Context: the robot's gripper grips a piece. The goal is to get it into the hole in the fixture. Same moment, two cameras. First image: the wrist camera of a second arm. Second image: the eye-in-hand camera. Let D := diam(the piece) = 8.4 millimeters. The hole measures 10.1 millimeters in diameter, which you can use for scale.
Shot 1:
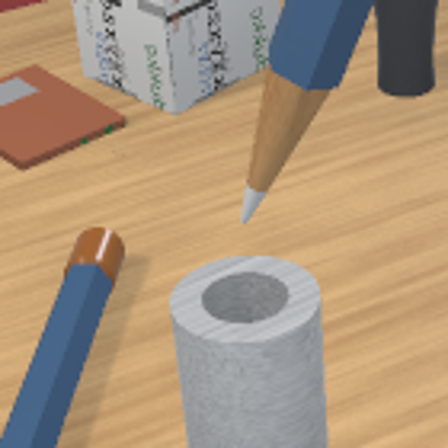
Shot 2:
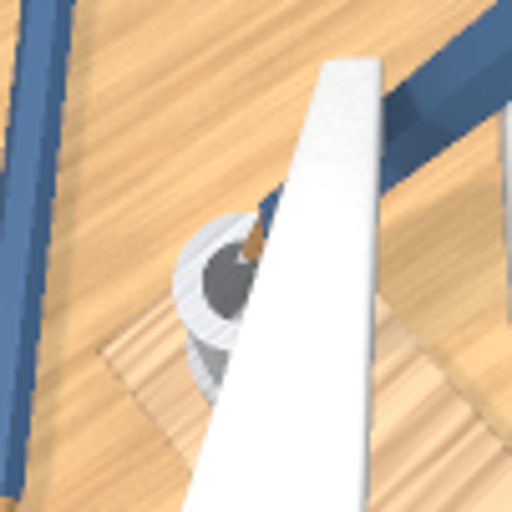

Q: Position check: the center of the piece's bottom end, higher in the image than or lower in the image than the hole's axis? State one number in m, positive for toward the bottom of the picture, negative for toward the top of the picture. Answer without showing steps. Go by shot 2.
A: 0.000

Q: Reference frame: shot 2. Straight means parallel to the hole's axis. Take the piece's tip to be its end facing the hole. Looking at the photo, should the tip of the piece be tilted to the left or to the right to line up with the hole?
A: To the right.

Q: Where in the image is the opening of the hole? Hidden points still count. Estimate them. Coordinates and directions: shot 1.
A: (245, 297)

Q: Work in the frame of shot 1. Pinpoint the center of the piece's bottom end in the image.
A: (243, 221)

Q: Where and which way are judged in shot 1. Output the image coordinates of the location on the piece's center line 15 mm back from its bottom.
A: (287, 108)

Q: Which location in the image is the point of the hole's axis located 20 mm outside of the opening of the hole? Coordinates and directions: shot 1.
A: (231, 142)

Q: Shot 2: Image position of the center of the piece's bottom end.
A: (239, 260)

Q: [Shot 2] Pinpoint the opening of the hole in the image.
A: (242, 280)

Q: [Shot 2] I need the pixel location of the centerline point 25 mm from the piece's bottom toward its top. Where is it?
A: (307, 207)

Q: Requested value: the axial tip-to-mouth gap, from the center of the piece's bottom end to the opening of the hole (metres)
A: 0.010

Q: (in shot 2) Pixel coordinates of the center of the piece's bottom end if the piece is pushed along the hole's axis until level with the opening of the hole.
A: (247, 281)

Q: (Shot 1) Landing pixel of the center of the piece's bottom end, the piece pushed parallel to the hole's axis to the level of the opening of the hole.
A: (250, 298)
